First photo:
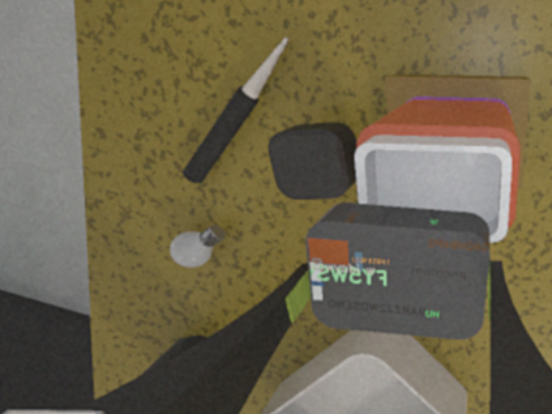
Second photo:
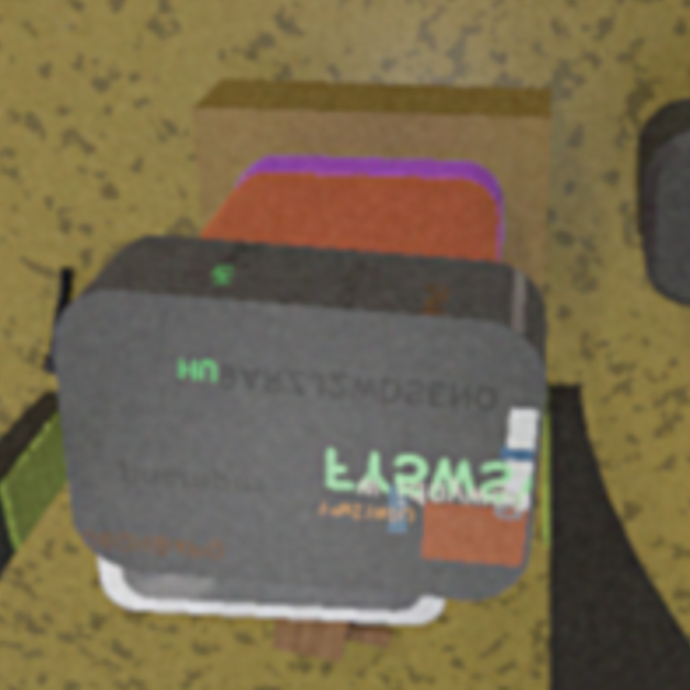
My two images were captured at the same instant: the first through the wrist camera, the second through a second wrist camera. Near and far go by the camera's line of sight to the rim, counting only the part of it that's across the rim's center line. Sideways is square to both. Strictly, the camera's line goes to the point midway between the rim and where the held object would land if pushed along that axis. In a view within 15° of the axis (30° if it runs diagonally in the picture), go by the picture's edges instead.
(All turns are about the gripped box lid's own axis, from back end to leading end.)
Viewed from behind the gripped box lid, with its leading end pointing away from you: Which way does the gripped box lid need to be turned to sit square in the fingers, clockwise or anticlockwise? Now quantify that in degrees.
6 deg anticlockwise
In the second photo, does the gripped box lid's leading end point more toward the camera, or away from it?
away
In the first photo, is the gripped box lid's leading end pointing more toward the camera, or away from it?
away
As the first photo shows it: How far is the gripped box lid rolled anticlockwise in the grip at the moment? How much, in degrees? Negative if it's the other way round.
-6
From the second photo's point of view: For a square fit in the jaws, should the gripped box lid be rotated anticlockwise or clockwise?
anticlockwise
